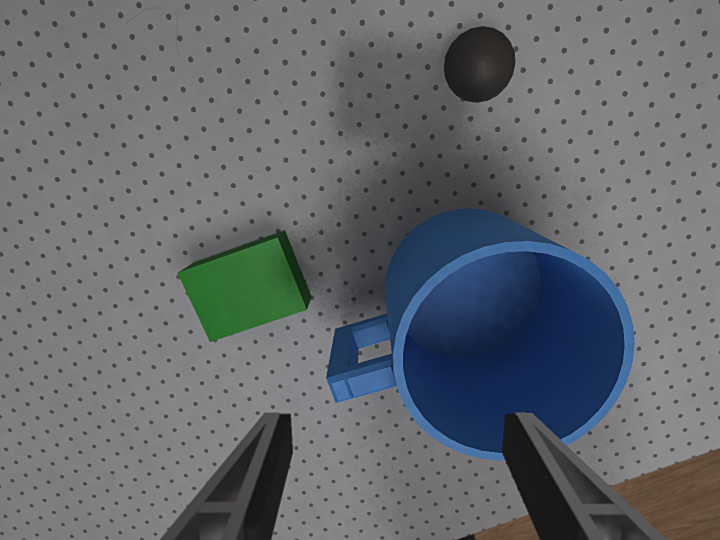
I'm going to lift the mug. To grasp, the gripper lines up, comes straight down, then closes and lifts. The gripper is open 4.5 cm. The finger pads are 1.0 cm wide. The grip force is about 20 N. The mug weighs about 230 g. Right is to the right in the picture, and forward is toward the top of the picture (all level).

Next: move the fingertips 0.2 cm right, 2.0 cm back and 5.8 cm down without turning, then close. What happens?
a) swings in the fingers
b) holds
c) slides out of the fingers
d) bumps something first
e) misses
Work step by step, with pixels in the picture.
Open fingertips: (325, 383) and (455, 383)
Their height above the table: 9.4 cm
Way in: clear.
Between the pads: nothing. They close 0.8 cm short of it.
Answer: e

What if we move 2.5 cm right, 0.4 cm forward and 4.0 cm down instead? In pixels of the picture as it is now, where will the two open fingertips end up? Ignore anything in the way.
(396, 340) and (549, 340)

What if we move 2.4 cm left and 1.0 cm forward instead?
(175, 387) and (390, 387)
